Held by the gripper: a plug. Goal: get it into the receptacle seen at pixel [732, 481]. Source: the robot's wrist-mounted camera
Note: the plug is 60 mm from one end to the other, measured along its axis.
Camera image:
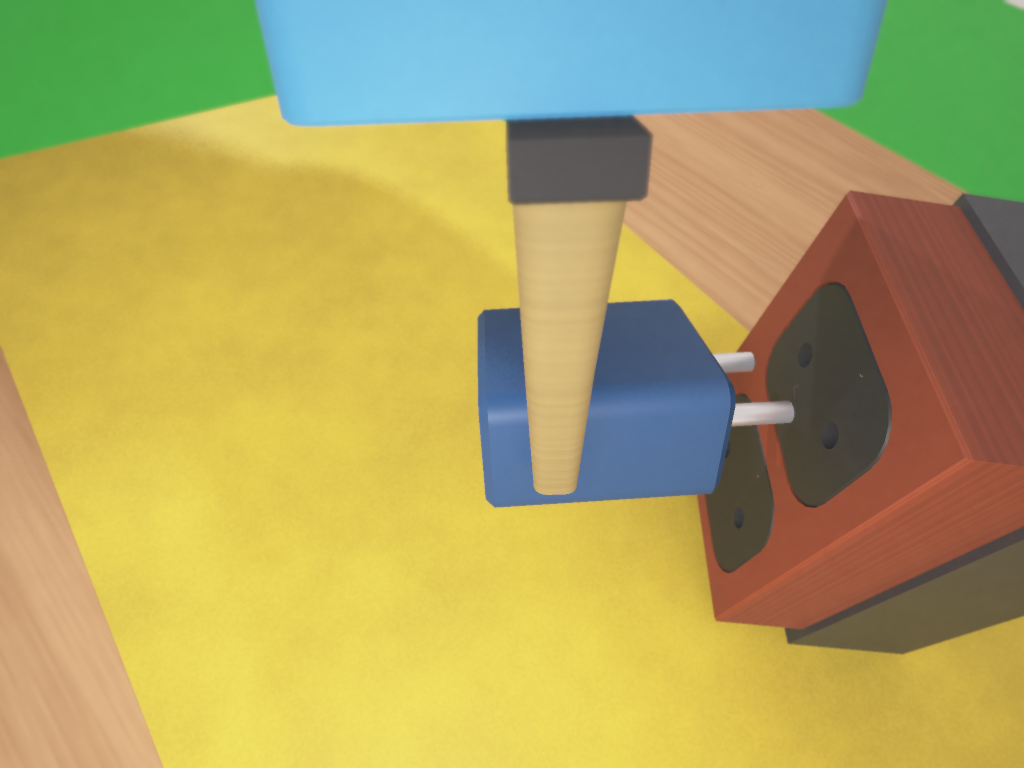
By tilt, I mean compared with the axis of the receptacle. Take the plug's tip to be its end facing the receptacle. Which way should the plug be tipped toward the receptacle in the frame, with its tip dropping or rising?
dropping
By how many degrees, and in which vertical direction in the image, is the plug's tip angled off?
10° up
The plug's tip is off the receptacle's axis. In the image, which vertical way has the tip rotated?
Up
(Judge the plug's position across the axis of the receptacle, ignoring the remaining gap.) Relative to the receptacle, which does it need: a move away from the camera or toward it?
away
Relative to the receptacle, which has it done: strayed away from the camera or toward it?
toward
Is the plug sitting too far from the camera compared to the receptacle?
No
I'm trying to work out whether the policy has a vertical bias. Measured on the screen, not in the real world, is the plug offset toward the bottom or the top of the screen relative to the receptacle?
Top
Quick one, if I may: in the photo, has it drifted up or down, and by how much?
Up, 22.6 mm
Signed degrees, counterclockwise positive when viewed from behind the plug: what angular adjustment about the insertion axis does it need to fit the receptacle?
-21
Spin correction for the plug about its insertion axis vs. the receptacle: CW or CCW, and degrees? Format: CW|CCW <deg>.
CW 21
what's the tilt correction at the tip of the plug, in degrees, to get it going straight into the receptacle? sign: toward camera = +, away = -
-3°
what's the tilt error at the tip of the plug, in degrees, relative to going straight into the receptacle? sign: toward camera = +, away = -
+3°
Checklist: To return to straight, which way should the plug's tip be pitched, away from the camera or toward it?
The tip should be pitched 3° away from the camera.
